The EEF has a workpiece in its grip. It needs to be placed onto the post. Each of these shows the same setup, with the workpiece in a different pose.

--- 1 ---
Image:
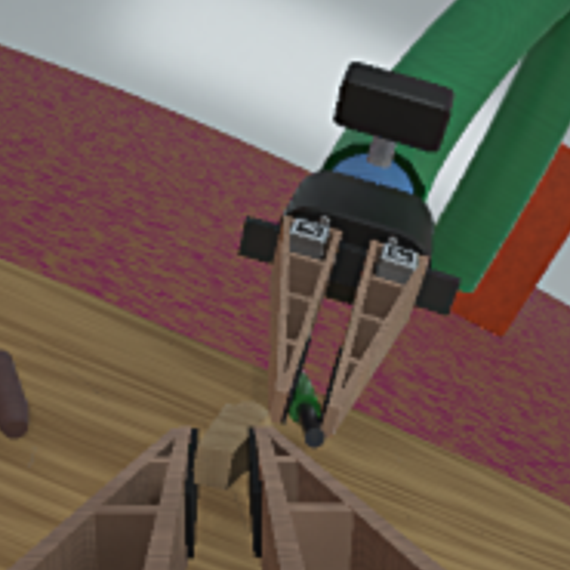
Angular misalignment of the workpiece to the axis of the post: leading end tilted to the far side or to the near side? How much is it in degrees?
13 degrees to the far side
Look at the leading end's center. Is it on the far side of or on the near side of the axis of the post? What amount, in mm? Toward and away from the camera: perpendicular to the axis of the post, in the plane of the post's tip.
14 mm to the near side

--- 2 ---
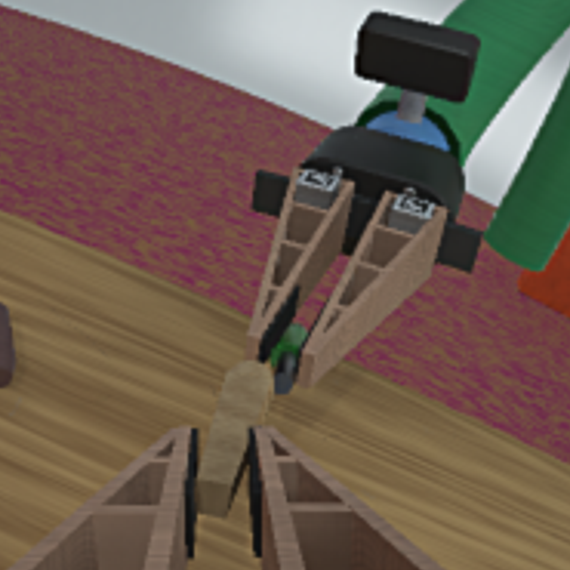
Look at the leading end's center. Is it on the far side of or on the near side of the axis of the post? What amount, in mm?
3 mm to the far side

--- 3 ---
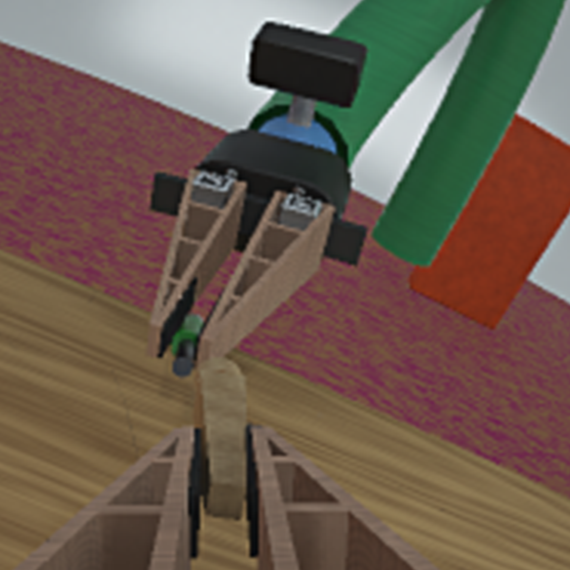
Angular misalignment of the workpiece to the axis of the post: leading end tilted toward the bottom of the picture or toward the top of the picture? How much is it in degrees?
1 degree up
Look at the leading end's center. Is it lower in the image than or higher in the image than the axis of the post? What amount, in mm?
1 mm higher

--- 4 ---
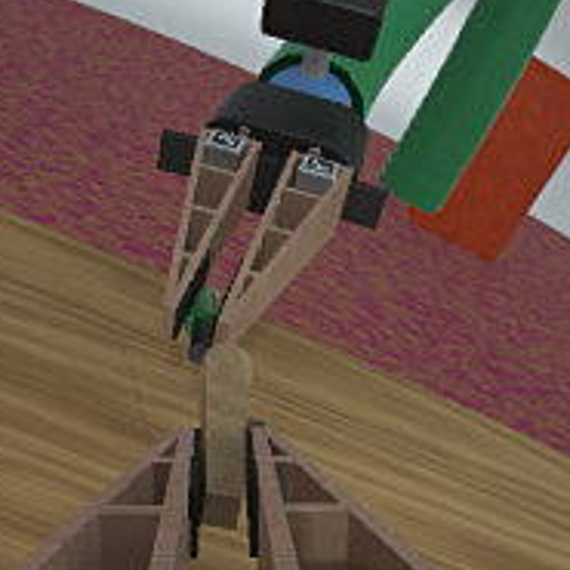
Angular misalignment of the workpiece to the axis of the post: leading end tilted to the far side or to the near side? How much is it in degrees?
0 degrees
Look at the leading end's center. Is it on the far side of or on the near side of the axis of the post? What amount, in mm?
1 mm to the far side

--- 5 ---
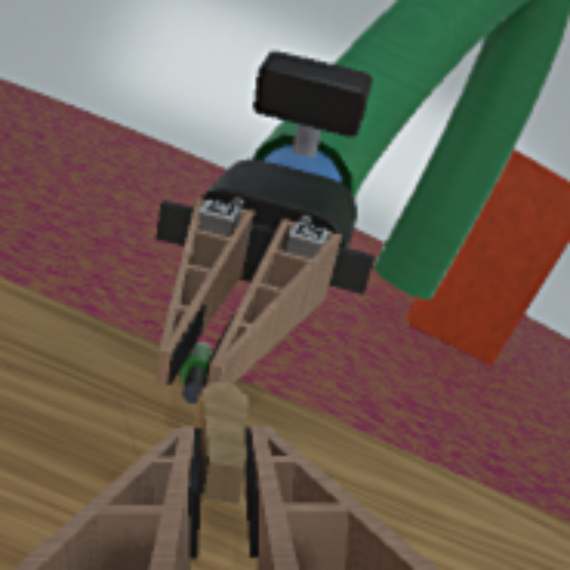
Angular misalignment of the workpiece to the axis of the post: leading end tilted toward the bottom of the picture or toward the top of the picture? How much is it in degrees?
3 degrees down
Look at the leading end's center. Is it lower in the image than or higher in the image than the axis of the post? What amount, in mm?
0 mm

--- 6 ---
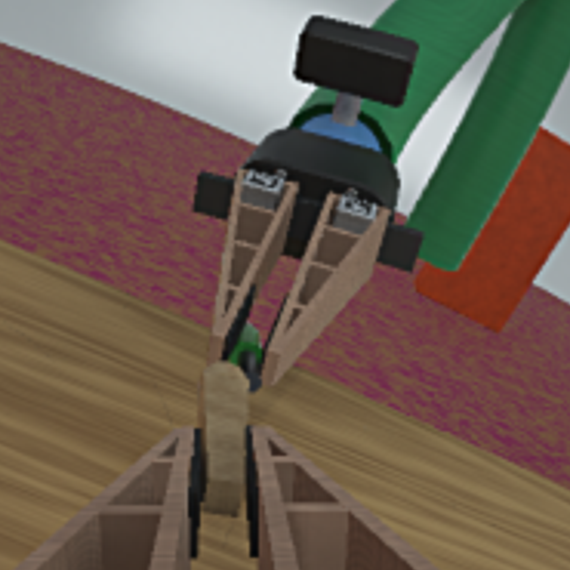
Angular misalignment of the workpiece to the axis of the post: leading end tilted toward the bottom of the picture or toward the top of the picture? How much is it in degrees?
0 degrees
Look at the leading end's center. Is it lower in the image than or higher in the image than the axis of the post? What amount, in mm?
0 mm
